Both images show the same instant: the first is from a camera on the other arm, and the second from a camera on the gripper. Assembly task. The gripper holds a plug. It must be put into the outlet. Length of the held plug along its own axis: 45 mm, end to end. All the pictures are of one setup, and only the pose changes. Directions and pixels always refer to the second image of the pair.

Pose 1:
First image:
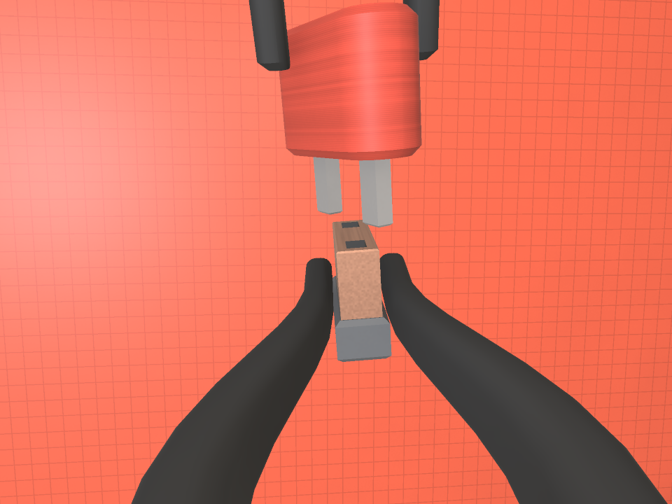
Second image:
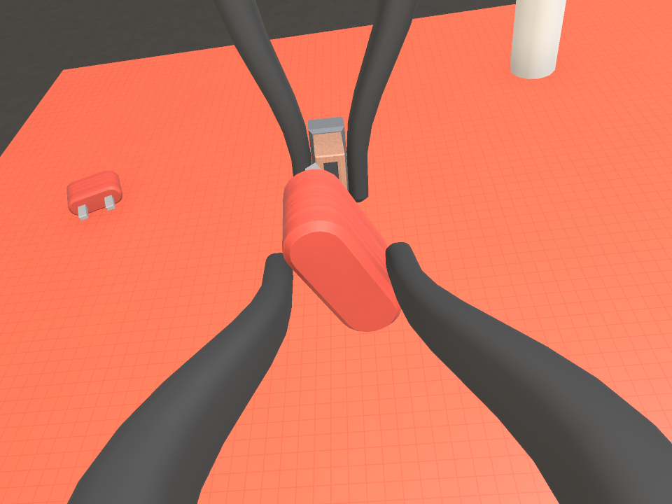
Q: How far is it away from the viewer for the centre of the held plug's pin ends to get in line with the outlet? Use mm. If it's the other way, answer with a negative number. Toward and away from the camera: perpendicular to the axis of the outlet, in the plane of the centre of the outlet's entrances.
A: 4.6

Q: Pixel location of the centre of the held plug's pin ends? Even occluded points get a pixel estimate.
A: (334, 196)

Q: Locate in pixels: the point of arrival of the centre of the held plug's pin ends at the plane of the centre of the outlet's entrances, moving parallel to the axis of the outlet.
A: (333, 188)

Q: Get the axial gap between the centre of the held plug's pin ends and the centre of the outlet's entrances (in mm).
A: 5.0 mm

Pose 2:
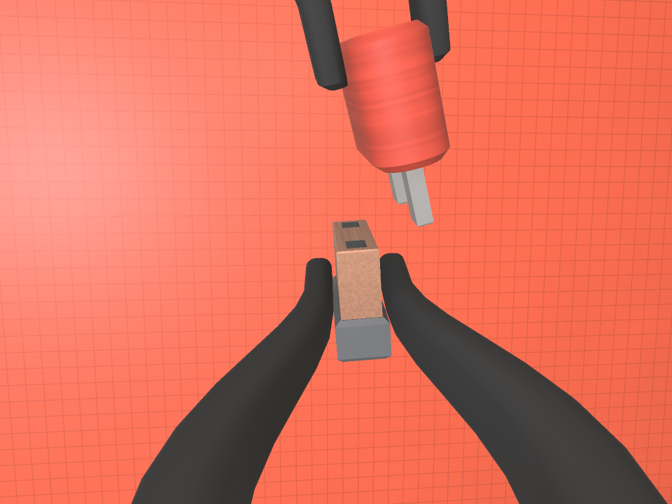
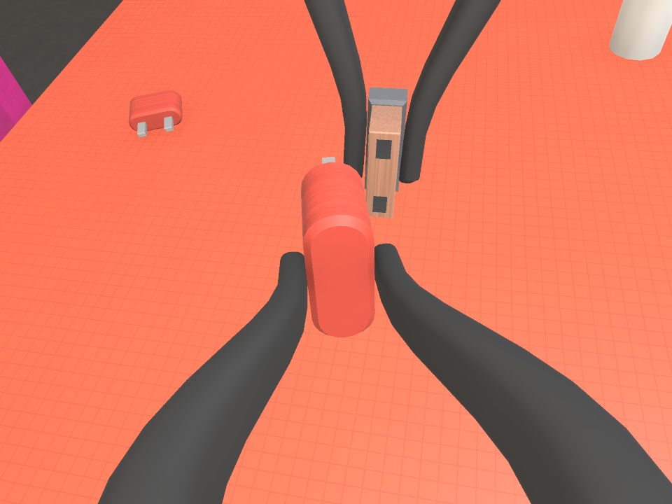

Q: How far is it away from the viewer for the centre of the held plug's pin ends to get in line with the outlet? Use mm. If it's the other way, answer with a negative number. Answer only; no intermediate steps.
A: -6.6

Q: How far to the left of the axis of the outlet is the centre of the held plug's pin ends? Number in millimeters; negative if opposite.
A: 15.7

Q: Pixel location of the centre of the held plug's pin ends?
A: (330, 194)

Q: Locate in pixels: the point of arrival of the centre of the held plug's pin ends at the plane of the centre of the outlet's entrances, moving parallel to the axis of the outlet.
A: (332, 187)

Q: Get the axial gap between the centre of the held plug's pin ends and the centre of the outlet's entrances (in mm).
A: 3.7 mm

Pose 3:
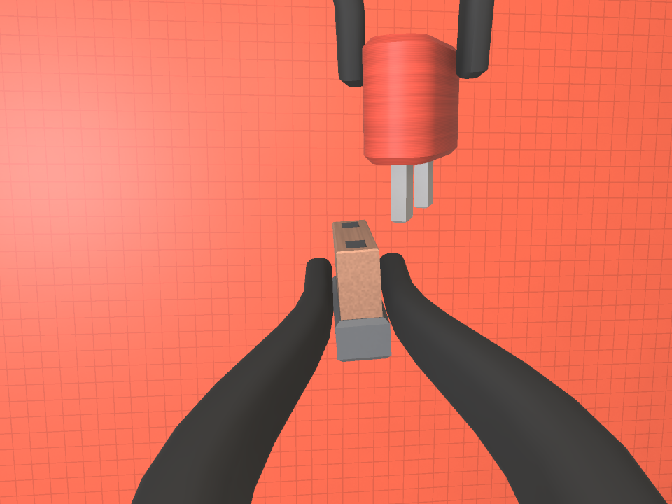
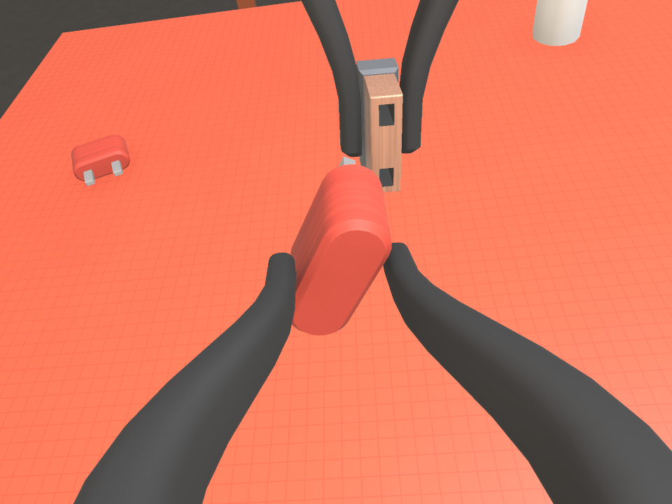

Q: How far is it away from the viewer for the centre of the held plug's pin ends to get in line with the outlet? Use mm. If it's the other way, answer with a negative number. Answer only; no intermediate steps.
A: -11.5

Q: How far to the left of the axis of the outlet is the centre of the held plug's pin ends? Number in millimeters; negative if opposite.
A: 19.9

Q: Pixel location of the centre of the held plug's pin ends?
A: (332, 192)

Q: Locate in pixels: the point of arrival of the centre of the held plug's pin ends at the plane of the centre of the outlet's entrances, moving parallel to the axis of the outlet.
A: (332, 190)

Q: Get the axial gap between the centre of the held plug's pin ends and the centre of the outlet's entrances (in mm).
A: 1.3 mm

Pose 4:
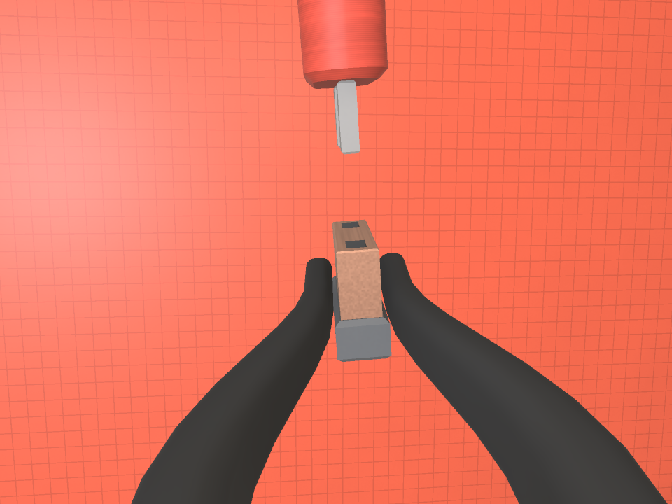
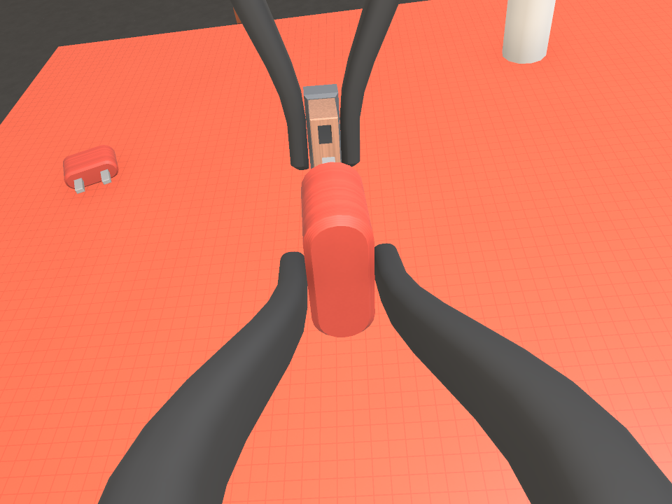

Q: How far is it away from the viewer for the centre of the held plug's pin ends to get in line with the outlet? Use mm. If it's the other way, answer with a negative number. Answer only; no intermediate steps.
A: 0.0

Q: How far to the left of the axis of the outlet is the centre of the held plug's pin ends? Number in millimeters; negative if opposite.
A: 0.0

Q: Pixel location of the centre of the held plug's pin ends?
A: (330, 194)

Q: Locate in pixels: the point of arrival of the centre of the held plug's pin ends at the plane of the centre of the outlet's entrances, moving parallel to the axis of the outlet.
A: (327, 162)

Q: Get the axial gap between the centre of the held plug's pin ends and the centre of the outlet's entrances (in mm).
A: 21.2 mm
